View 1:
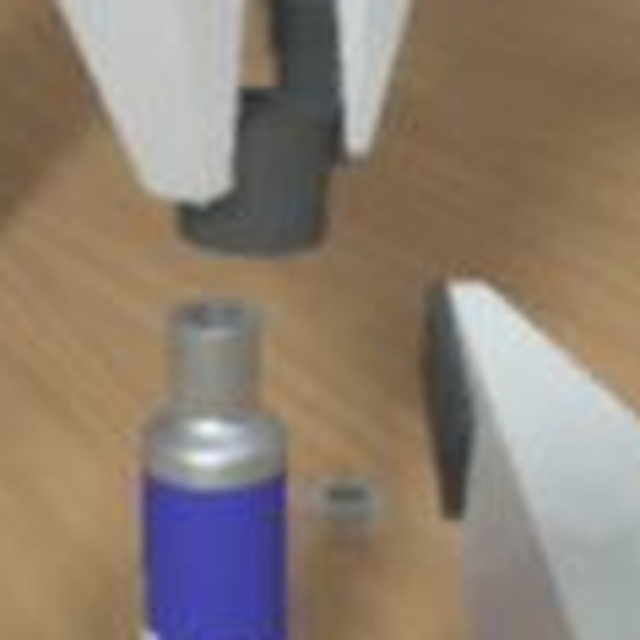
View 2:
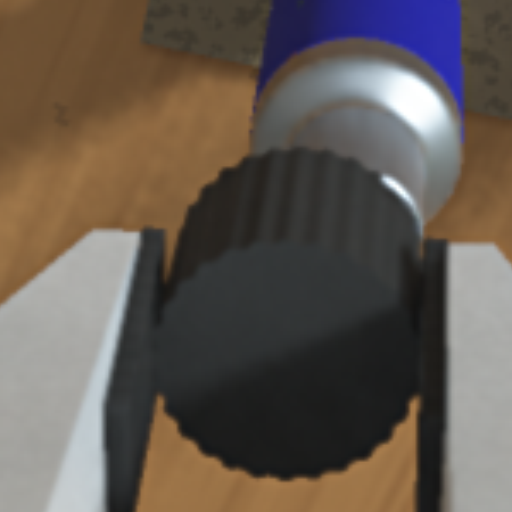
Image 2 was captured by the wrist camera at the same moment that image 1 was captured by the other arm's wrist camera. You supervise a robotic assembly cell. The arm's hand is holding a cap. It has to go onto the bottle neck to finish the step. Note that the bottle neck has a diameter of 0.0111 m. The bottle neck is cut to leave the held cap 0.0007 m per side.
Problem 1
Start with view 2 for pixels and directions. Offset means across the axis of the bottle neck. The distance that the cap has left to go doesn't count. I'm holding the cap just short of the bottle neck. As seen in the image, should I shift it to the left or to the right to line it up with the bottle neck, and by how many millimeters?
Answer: To the right, 3 mm
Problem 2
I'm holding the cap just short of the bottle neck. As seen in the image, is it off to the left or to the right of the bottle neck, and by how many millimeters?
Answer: To the left, 3 mm
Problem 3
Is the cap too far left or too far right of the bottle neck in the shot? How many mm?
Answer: Left, 3 mm
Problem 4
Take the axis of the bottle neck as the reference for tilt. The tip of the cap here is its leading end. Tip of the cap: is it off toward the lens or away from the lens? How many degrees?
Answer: Away from the lens, 2°
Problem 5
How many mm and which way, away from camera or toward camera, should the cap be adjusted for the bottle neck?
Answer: 3 mm away from the camera.
